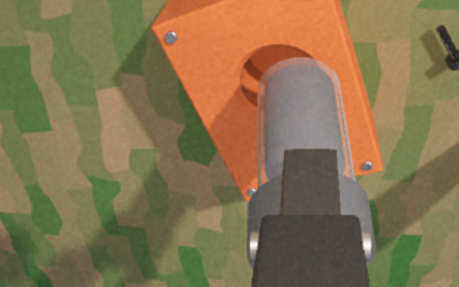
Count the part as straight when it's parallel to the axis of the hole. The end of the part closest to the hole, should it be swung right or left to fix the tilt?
It should be swung right.
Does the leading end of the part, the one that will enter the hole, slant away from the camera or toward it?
toward
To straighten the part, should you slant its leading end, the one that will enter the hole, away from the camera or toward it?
away
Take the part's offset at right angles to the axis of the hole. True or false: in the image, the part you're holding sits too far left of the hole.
False
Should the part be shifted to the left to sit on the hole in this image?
Yes
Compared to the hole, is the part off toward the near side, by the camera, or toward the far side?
Toward the near side, 4.3 mm.
